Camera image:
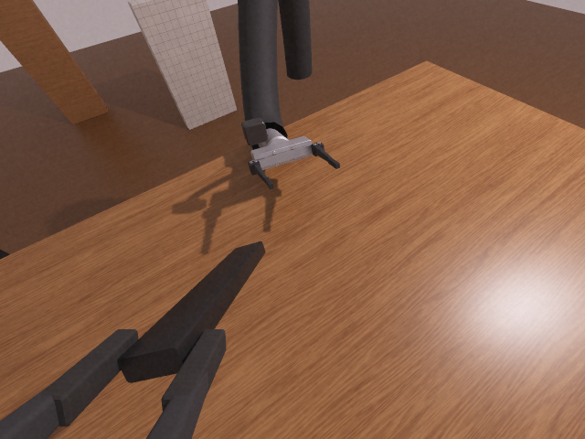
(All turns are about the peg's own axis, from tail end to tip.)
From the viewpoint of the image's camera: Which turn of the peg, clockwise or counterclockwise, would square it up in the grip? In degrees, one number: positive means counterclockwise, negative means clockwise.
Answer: -17.1
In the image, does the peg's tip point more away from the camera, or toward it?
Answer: Away
